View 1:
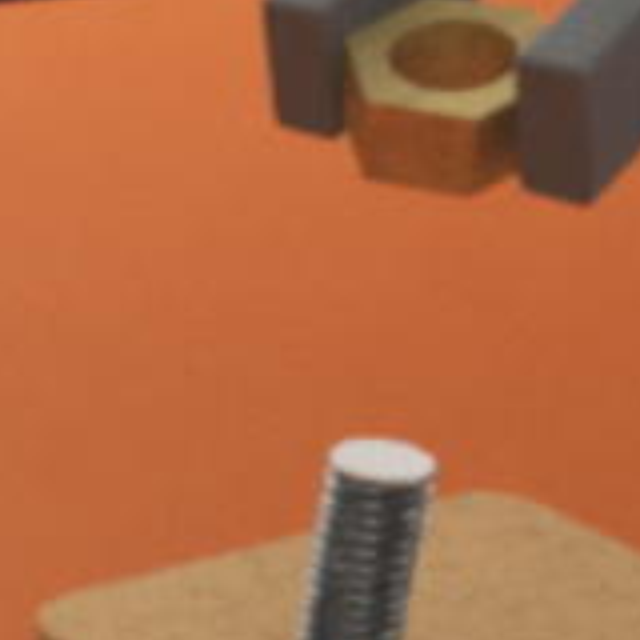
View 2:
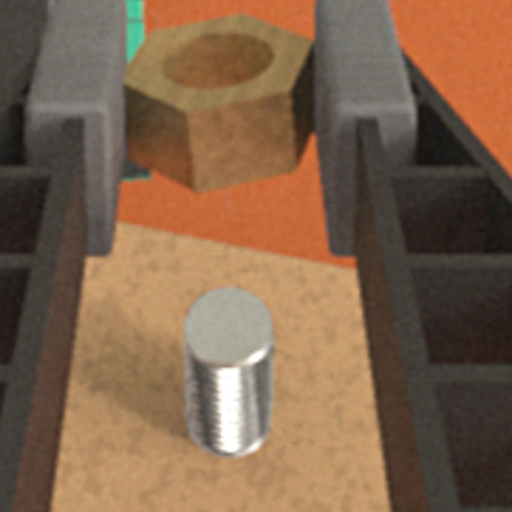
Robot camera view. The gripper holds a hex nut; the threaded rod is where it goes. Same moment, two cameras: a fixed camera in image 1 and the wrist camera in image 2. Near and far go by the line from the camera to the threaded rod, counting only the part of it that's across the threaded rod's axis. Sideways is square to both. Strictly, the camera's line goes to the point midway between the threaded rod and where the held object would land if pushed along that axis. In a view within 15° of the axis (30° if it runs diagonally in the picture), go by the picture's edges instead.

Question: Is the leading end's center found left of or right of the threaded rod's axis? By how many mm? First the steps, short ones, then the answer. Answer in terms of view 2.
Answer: Leading end at (225, 140), threaded rod at (229, 324)
Gap along the axis ≈ 30.9 mm
Pushed straight on, it lands at (224, 319)
Its miss has a component of 4.6 px left
Scale that way ≈ 9.45 px/mm
Offset = 4.6 / 9.45 = 0.5 mm
=> left, 0.5 mm
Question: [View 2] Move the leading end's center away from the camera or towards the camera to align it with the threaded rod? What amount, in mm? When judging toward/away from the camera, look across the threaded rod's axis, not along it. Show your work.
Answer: View 2: leading end at (225, 140), threaded rod at (229, 324)
View 1: leading end at (446, 137), threaded rod at (383, 458)
Let g be the gap along the axis, d the offset away from view 2's camera, and s the offset to the right in view 2
s ≈ -0.5 mm
In view 2 it looks 16.5 mm out along the axis: 0.52 g + 0.86 d = 16.5
In view 1 it looks 28.3 mm out along the axis: 0.93 g - 0.33 d + 0.18 s = 28.3
Solving: g = 30.7 mm, d = 0.6 mm
=> towards, 0.6 mm
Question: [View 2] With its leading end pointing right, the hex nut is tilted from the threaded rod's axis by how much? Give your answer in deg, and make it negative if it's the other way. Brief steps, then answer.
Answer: Leading end at (225, 140)
10 mm back along its center line: (214, 45)
If it were straight, that would be at (225, 70)
The difference has a component of 10.7 px left
At about 11.16 px/mm, that's 10.7 / 11.16 = 1.0 mm
Its top leans asin(1.0 / 10) = 6° that way, so its leading end points right
=> +6
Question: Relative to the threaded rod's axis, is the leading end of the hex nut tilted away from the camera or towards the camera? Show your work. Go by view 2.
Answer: If it were straight, the hex nut would be seen about 37° from end-on
It's seen about 59° from end-on
Its top leans 59 - 37 = 22° away from the camera, so its leading end points towards the camera
=> towards
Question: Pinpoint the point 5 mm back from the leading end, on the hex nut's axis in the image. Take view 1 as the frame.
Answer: (450, 89)
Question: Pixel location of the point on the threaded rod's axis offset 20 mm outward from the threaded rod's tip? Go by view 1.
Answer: (422, 253)
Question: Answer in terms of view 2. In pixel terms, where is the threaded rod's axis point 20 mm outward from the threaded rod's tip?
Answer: (229, 214)
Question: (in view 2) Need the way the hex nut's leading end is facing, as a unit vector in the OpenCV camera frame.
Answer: [0.09, 0.92, 0.37]
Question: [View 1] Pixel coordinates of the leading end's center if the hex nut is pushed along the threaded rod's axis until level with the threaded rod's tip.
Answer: (384, 462)
